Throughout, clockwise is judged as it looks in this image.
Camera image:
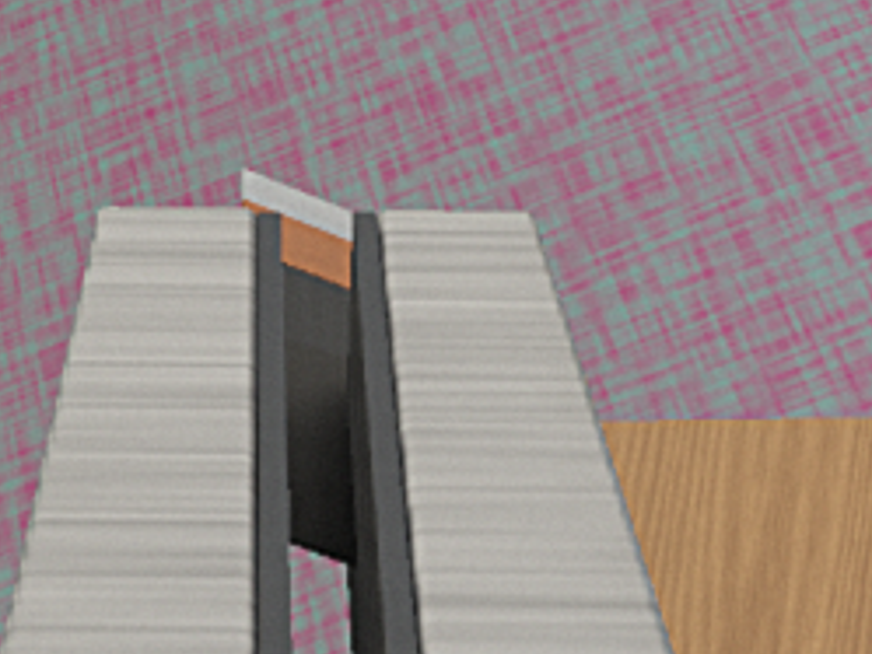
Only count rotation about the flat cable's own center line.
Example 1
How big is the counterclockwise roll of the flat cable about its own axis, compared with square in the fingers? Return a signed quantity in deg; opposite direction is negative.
-23

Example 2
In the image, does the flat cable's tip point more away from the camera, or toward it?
away
